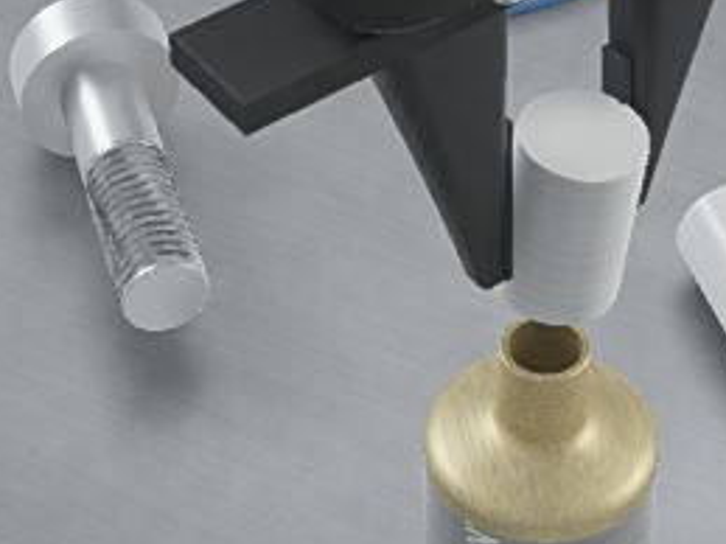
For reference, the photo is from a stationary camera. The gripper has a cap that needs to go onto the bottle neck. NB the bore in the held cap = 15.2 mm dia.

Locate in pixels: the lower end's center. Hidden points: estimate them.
(554, 278)
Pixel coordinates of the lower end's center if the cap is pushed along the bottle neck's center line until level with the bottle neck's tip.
(552, 332)
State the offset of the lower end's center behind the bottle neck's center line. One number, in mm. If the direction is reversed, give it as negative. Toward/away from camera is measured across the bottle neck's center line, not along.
2.9
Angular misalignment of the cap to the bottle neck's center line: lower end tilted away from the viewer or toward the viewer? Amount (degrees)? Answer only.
away, 1.2°
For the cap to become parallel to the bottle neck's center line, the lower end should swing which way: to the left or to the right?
right
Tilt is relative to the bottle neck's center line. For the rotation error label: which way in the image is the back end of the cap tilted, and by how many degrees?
Right, 6.4°
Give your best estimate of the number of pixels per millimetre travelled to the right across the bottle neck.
6.7
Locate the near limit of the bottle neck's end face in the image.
(543, 380)
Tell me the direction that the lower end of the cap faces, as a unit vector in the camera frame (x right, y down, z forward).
[-0.13, 0.83, 0.54]
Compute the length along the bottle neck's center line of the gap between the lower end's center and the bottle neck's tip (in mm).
11.1 mm
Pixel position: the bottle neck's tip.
(545, 346)
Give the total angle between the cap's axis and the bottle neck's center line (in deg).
6.5°
